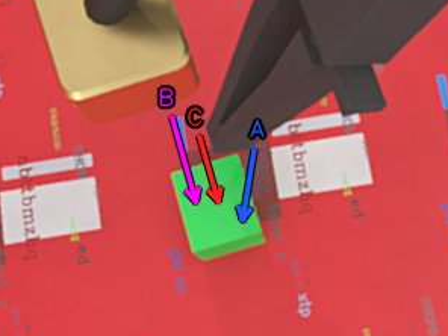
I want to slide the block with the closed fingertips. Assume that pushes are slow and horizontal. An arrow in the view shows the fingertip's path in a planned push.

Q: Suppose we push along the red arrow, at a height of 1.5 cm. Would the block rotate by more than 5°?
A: No.
